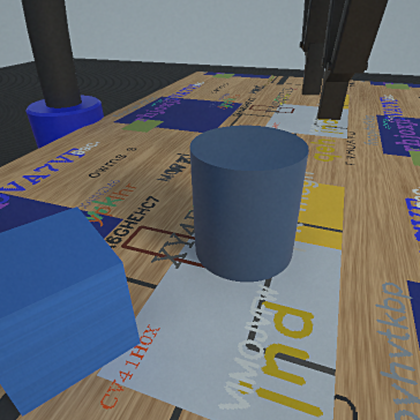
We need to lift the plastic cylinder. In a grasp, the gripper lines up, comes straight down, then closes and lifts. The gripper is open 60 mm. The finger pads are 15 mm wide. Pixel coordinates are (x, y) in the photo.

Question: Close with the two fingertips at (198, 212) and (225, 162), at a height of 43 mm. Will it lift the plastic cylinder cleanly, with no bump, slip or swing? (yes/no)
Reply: yes
